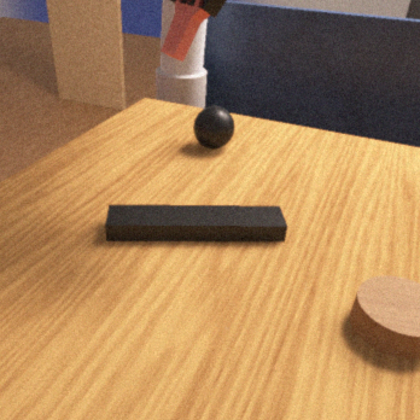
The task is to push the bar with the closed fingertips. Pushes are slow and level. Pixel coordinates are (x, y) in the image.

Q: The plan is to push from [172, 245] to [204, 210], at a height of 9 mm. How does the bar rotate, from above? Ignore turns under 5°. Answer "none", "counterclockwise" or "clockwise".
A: clockwise
